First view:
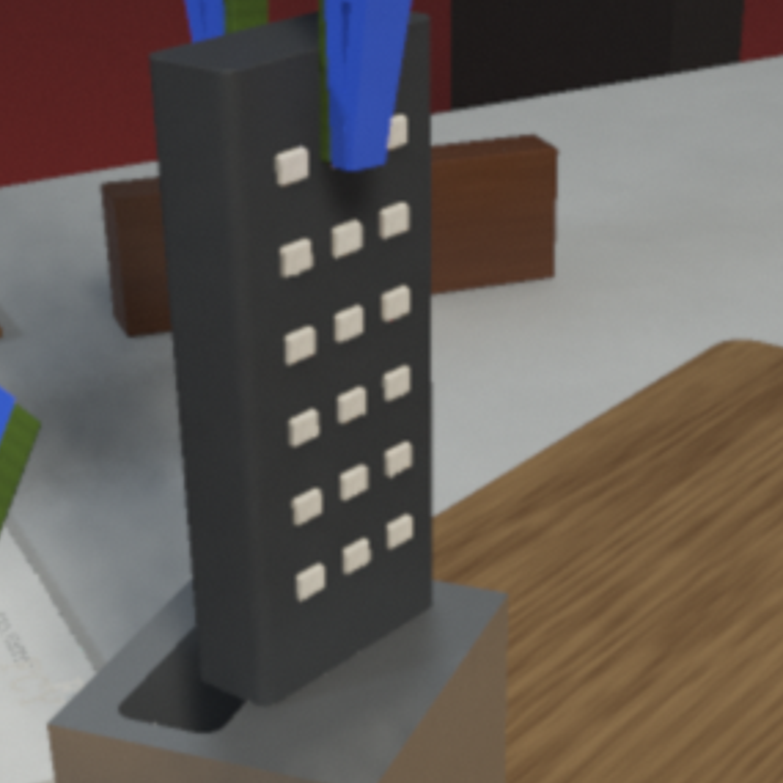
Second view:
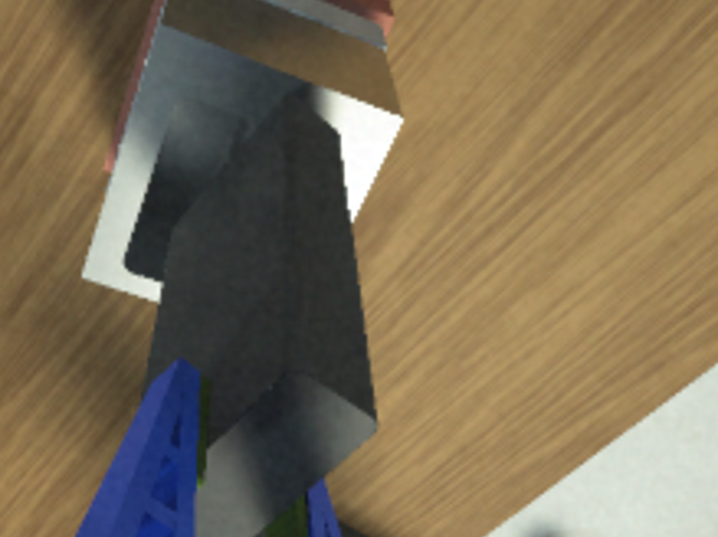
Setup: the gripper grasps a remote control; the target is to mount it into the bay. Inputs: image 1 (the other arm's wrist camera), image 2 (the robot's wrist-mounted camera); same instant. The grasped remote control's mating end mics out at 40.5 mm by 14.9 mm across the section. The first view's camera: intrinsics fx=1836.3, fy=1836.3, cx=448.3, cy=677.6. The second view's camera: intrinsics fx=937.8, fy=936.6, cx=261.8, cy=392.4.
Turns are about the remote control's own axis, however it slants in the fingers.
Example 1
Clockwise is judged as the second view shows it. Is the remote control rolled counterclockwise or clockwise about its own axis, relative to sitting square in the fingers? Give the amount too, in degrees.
Counterclockwise, 4.9°

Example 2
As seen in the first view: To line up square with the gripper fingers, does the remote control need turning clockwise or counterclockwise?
Clockwise

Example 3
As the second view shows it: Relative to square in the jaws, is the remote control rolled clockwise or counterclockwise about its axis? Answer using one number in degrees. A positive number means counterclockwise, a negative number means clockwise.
4.9
